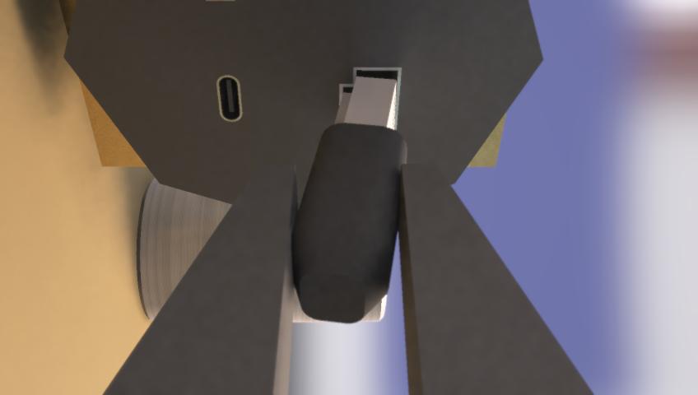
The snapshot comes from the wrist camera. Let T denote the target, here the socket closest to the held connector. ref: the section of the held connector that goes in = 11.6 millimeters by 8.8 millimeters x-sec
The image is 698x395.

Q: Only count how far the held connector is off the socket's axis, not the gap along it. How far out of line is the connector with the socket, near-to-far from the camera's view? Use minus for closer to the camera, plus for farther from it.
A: +0.7 mm
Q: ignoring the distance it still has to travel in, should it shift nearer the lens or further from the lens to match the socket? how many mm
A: nearer the lens, 0.7 mm
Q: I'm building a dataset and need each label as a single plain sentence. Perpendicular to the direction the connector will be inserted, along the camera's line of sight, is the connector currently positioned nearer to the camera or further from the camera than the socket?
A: It is positioned further from the camera.
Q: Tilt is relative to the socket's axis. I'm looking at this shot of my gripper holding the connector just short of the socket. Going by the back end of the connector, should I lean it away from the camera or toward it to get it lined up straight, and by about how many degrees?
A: Away from the camera, 4.3°
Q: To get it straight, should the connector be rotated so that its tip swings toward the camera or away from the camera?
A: Toward the camera
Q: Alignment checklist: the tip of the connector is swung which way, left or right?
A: right
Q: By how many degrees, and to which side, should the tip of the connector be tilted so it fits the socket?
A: 9.8° to the left
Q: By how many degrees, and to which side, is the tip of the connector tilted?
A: 9.8° to the right
